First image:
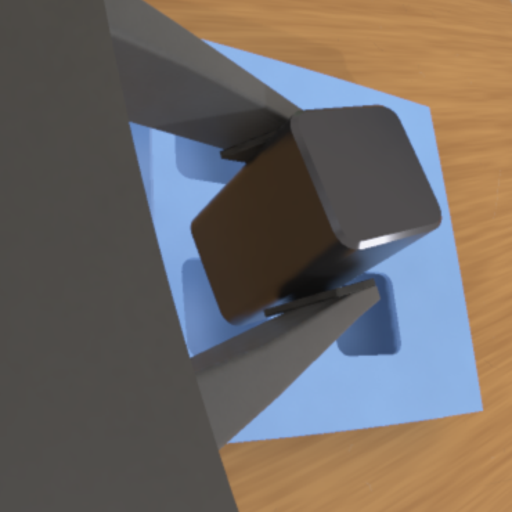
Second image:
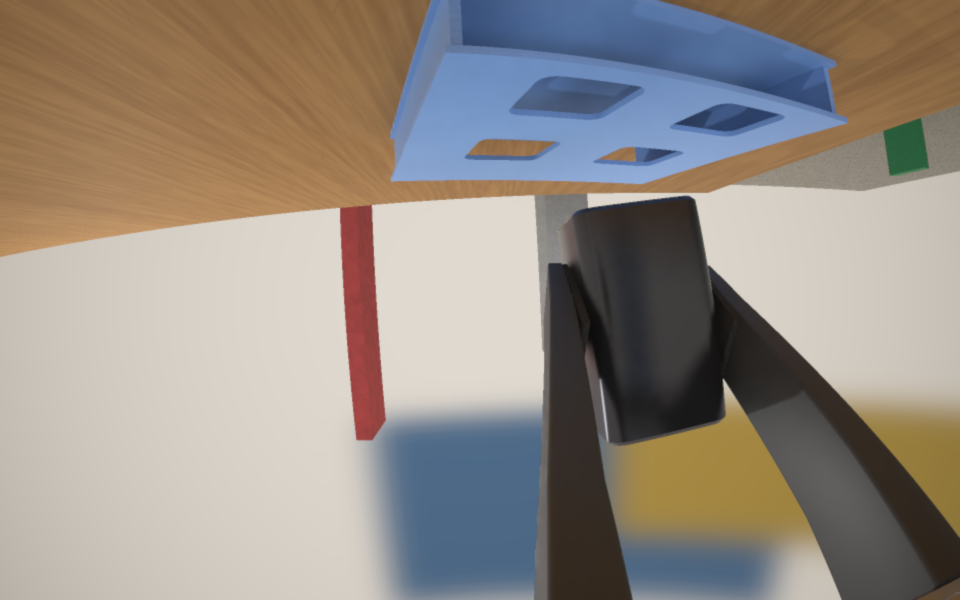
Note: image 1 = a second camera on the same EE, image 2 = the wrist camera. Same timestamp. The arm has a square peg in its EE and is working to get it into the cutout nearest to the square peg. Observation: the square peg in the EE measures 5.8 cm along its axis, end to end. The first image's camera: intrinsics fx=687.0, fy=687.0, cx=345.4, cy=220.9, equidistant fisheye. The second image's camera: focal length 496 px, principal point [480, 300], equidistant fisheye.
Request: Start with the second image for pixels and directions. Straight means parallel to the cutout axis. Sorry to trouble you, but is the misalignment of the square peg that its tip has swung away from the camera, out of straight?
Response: Yes

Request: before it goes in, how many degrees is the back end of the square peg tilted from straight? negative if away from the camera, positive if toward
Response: +2°

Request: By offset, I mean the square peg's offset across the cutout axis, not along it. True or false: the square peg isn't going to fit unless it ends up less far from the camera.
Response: False

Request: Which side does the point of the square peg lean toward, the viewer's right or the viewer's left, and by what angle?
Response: The viewer's left, 7°

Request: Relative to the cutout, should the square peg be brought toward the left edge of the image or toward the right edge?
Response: It should be brought toward the left edge.
